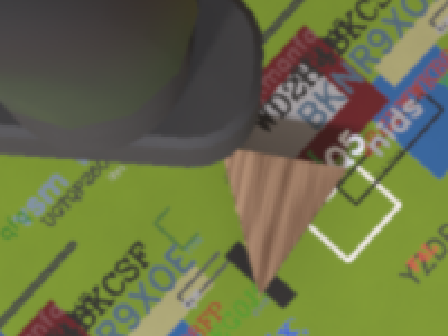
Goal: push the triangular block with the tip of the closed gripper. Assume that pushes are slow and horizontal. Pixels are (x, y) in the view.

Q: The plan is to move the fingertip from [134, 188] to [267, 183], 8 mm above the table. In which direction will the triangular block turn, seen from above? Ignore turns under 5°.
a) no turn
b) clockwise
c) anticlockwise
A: b
